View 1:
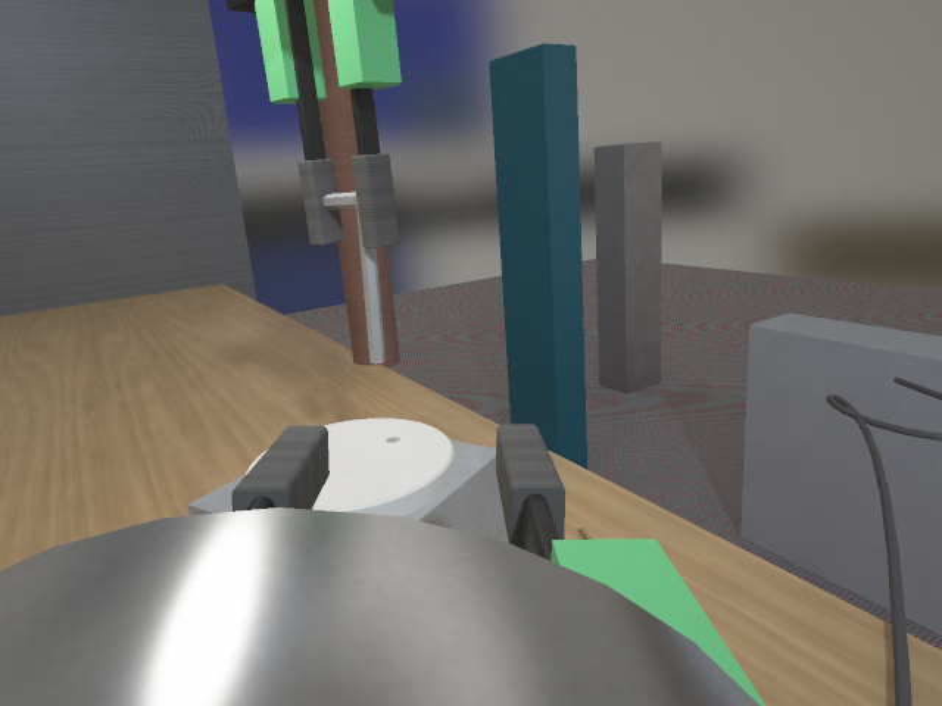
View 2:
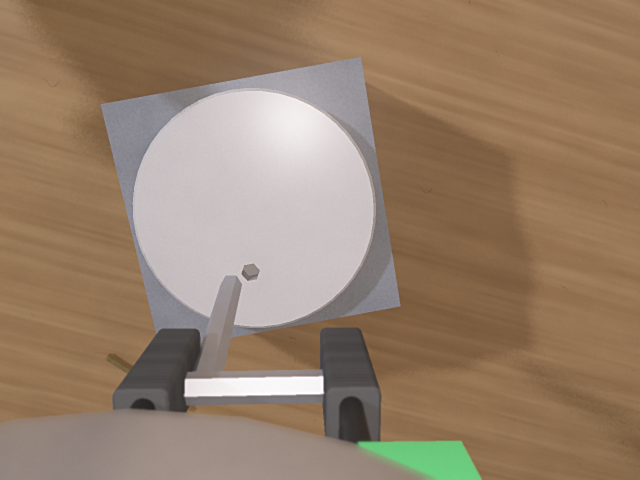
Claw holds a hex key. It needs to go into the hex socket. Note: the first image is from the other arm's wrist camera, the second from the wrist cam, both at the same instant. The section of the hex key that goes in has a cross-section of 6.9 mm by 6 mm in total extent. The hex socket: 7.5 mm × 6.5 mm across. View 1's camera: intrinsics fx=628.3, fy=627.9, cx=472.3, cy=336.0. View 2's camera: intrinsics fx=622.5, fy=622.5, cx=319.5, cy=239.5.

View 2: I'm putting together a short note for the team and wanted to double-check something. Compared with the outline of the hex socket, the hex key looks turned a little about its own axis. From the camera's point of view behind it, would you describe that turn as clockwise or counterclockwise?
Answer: Clockwise
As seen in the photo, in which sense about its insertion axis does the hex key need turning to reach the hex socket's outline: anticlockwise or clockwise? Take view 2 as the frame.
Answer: anticlockwise
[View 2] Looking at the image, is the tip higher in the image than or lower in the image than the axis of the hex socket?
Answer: higher
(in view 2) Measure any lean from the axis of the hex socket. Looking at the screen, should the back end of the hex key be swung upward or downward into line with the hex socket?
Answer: upward
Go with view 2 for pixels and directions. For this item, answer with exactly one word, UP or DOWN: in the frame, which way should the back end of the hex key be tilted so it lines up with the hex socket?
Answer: UP
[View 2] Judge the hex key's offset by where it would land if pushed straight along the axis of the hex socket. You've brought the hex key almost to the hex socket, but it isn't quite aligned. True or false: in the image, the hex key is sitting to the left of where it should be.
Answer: True
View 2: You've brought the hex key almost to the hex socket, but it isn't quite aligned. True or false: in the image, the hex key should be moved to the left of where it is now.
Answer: False
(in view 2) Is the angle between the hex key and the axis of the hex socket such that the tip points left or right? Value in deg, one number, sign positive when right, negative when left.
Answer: -1
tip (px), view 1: (377, 362)
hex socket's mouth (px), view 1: (393, 439)
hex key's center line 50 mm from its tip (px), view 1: (368, 250)
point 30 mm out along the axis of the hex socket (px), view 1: (386, 380)
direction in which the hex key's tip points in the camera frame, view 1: [0.05, 0.98, 0.21]
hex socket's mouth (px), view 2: (250, 272)
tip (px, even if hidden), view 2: (231, 284)
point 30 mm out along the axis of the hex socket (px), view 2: (244, 293)
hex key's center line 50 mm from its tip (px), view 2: (214, 346)
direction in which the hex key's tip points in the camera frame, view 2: [-0.06, -0.24, 0.97]
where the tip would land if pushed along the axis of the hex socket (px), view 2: (241, 256)
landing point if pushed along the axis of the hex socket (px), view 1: (387, 446)
